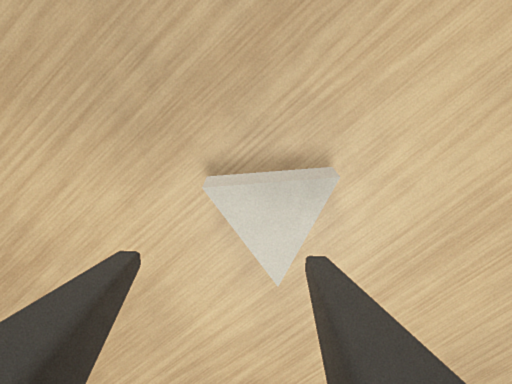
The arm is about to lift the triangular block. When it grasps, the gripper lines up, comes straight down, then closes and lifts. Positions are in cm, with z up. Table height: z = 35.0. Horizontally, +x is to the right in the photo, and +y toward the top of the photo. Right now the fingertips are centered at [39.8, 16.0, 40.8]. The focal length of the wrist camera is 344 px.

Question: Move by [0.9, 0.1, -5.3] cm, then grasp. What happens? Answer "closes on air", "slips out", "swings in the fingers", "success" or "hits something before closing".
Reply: hits something before closing
